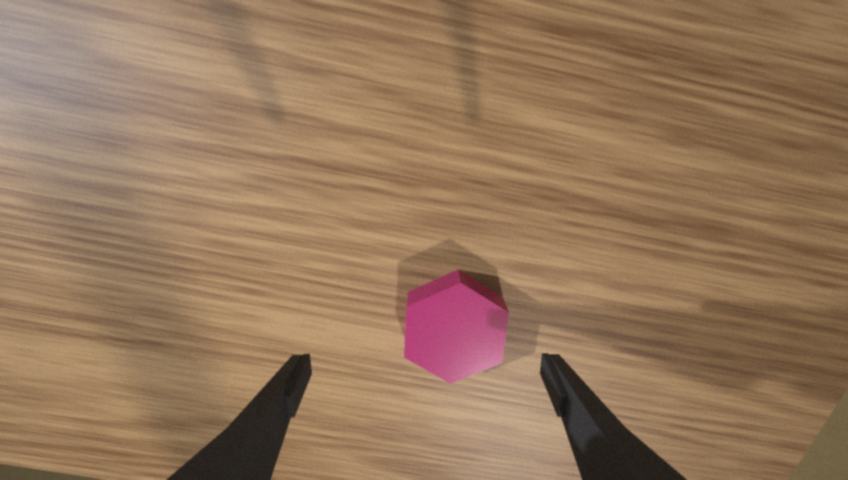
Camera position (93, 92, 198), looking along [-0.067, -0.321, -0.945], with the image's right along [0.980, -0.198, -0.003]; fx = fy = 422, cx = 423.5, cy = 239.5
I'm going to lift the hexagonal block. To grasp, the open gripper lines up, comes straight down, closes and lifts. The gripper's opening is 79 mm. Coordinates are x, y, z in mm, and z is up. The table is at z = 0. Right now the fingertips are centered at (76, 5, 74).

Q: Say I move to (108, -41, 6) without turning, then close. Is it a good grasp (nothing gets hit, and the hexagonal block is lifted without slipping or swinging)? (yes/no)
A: no

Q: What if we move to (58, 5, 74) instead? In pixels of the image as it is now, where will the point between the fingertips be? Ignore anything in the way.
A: (375, 371)

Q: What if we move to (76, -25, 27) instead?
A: (438, 357)

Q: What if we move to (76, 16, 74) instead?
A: (419, 337)

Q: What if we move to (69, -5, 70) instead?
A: (413, 382)
